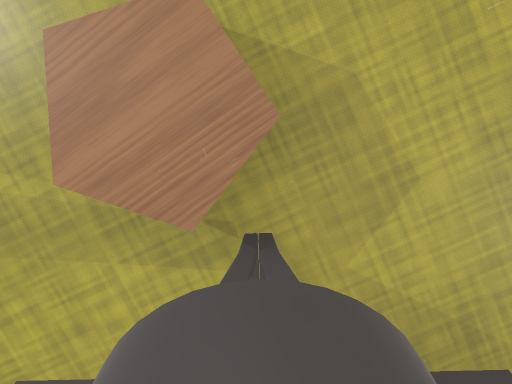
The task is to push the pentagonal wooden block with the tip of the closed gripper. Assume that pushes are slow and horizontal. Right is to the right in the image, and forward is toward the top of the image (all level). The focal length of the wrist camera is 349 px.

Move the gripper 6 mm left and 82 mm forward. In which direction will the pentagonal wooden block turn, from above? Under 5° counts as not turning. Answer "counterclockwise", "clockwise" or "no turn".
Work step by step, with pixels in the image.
The push goes from (258, 256) to (246, 70).
In the image, it goes mostly up.
The center of mass is at (167, 115). Projected to the push's height, it's at (175, 117).
The push's line passes right of the center of mass.
Pushing up, right of the center of mass, turns it counterclockwise.
Answer: counterclockwise

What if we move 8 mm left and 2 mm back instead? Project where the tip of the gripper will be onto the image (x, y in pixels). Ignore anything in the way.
(241, 260)

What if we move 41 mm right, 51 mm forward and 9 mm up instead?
(358, 143)
